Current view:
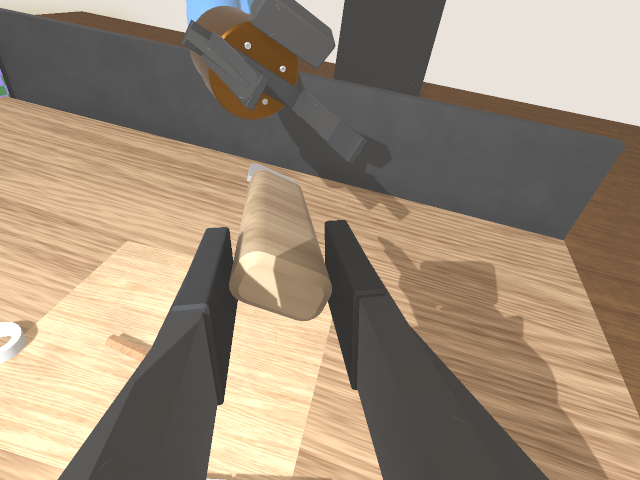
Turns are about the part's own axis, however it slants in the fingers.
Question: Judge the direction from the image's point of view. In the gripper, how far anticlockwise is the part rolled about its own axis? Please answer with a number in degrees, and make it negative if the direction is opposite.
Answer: -27.2
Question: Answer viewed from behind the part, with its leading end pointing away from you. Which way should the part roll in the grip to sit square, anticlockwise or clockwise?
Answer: anticlockwise
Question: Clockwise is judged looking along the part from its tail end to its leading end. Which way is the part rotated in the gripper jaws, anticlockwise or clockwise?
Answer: clockwise
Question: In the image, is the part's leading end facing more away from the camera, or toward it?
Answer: away
